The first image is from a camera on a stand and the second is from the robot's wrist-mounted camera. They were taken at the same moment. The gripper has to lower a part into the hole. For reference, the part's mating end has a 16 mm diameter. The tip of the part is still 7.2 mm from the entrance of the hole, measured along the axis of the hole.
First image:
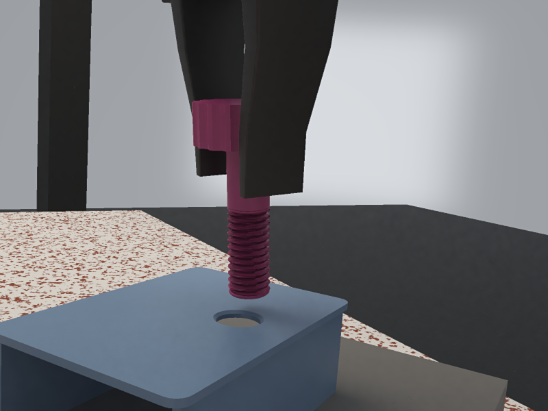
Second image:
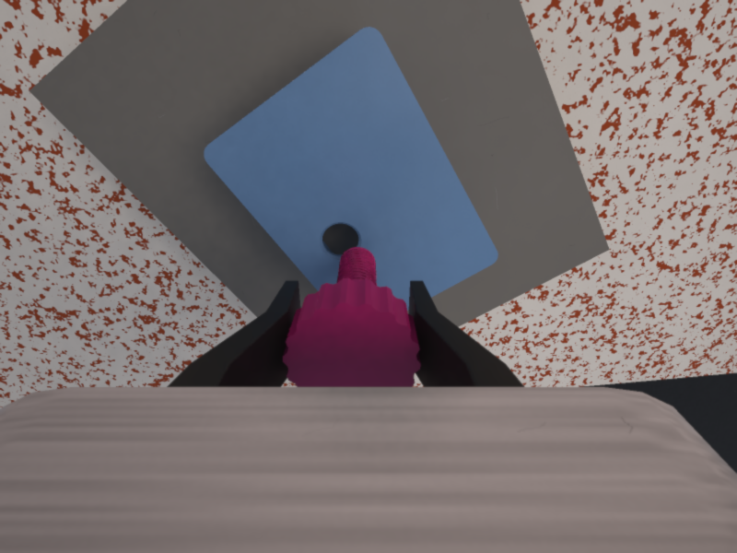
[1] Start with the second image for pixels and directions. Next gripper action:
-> Tilt the part's back end 3° to the right and 6° further from the camera, pivoting on its leading end. Shift the part 7.2 mm to the left and 7.1 mm nearer to the camera. Then push it straight in.
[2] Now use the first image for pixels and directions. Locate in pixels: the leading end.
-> (249, 291)
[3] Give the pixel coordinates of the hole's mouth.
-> (238, 318)
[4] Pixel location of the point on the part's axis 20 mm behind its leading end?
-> (248, 240)
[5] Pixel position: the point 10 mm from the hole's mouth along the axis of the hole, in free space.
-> (240, 291)
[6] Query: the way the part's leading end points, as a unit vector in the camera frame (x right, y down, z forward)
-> [0.00, 0.97, 0.24]
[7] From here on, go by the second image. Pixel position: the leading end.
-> (357, 263)
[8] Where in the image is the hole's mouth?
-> (340, 241)
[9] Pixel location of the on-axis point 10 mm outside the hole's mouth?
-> (340, 252)
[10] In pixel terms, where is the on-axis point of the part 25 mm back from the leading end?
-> (356, 288)
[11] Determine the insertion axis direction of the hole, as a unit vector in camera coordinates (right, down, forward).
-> [-0.06, -0.52, 0.85]
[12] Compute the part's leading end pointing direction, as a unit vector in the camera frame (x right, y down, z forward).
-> [0.00, -0.42, 0.91]
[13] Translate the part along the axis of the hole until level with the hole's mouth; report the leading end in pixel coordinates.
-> (357, 255)
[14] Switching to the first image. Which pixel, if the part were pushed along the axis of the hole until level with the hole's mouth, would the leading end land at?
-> (248, 310)
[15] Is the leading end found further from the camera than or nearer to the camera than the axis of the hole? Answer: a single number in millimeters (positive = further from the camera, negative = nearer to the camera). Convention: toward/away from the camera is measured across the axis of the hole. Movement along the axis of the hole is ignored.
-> 9.6
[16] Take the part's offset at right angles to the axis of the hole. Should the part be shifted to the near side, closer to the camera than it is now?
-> Yes
